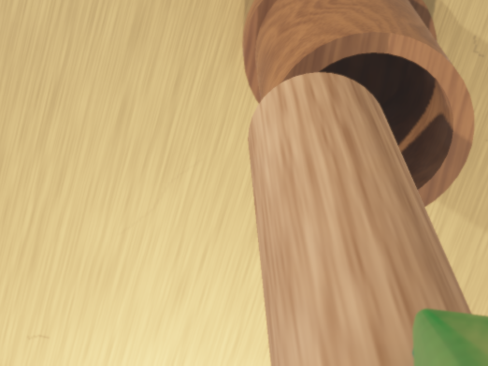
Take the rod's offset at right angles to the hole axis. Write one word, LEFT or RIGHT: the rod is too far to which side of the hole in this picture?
LEFT
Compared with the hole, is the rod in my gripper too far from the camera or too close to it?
It's too close to the camera.
